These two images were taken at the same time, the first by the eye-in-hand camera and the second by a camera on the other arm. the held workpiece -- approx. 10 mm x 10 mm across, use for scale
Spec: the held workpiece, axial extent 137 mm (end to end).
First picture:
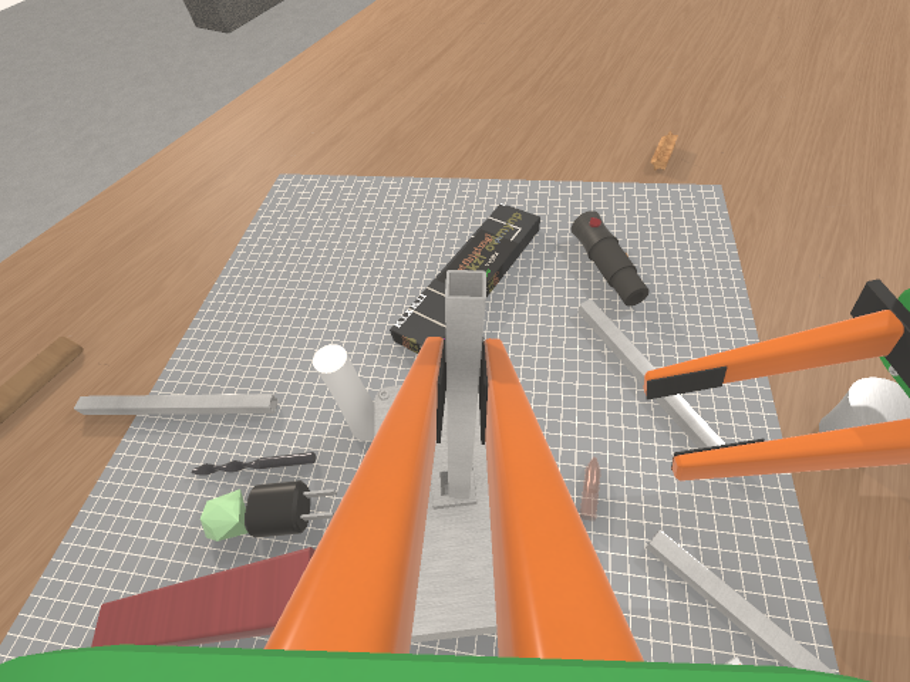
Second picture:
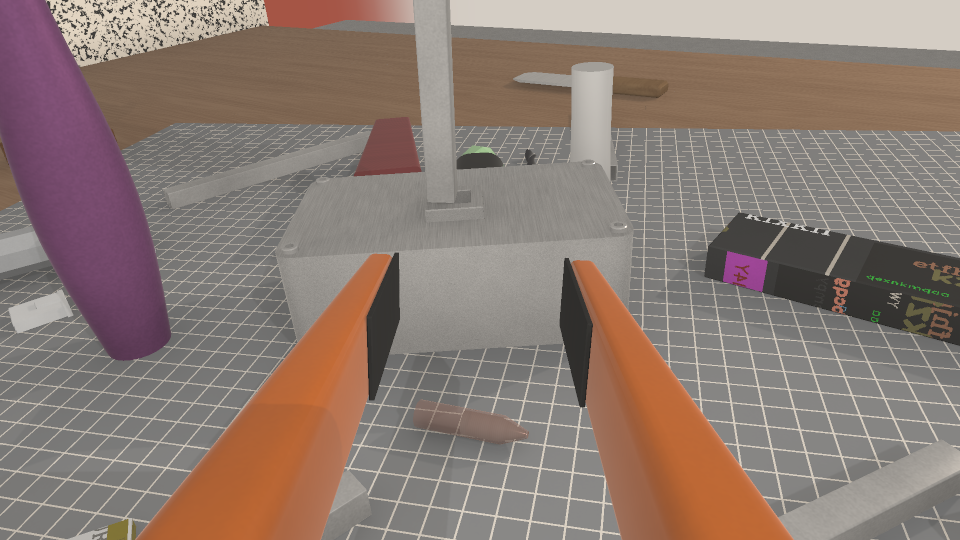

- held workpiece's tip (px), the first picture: [459, 488]
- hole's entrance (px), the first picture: [452, 482]
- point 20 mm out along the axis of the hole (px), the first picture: [448, 467]
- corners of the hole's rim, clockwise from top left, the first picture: [439, 472], [463, 469], [465, 492], [441, 495]
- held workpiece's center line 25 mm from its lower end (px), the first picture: [460, 466]
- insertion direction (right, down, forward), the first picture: [0.08, 0.57, 0.82]
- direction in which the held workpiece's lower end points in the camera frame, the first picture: [-0.02, 0.61, 0.79]
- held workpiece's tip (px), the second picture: [442, 195]
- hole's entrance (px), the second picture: [454, 196]
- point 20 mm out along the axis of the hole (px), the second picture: [449, 145]
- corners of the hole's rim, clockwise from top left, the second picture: [439, 191], [469, 189], [470, 202], [438, 204]
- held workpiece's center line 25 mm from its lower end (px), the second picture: [439, 131]
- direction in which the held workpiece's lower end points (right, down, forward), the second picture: [0.02, 0.81, 0.58]
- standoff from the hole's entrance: 2 mm
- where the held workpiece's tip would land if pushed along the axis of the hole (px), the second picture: [443, 200]
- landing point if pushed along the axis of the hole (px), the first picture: [459, 489]
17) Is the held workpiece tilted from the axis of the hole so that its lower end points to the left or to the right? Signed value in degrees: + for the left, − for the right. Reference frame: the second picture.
2
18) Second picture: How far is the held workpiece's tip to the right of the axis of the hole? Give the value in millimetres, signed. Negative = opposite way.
-4
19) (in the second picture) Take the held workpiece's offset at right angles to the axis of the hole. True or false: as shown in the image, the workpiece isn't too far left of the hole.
False
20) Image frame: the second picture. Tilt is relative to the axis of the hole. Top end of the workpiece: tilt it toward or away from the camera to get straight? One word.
away
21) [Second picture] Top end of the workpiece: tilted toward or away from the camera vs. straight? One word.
toward
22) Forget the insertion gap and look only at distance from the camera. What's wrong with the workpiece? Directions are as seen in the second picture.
Too close to the camera.
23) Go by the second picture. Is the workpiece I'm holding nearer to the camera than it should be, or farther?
It's nearer than it should be.
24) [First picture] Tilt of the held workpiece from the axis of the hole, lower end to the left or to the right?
left
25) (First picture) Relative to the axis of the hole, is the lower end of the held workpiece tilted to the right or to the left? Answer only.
left
